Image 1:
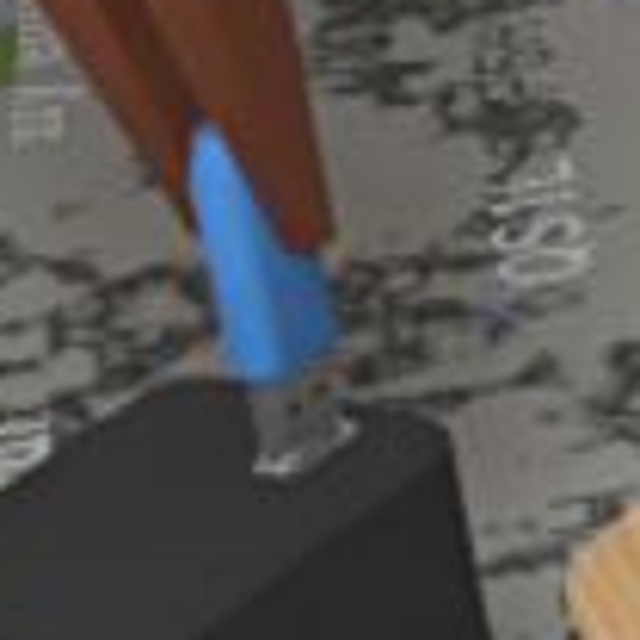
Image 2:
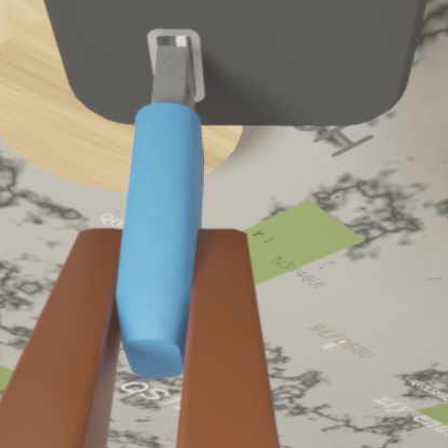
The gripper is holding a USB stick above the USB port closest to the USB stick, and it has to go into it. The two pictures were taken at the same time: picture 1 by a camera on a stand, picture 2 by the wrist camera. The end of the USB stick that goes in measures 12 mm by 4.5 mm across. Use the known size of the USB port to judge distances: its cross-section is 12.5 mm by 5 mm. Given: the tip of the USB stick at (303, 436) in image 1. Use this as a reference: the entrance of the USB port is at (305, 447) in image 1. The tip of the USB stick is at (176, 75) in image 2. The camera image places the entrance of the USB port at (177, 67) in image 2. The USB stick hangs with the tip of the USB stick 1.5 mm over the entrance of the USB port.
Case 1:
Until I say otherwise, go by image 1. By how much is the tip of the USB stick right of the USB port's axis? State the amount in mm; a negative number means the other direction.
0
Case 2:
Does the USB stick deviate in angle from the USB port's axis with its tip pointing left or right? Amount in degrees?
0°
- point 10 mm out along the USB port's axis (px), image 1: (290, 379)
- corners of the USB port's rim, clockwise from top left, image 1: (260, 465), (320, 423), (349, 429), (289, 471)
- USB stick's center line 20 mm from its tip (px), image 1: (273, 299)
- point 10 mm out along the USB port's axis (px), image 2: (173, 119)
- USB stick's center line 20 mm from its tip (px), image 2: (168, 186)
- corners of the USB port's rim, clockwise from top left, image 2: (155, 35), (190, 35), (197, 96), (165, 96)
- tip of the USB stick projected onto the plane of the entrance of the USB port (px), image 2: (177, 67)
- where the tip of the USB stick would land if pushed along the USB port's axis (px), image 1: (305, 447)
